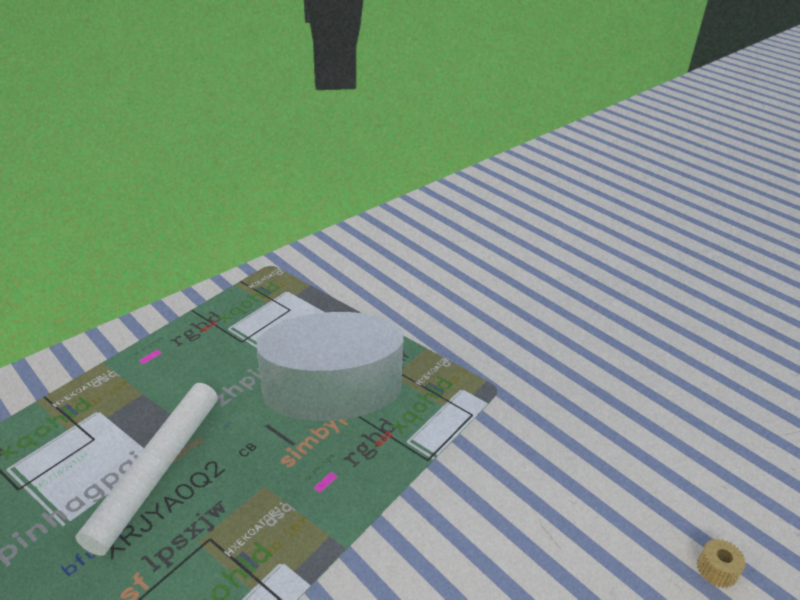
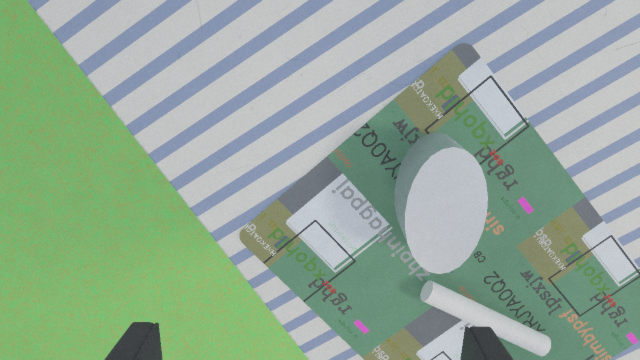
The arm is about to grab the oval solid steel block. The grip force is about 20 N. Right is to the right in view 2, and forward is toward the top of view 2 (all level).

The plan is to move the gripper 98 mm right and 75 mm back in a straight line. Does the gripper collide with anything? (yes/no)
no
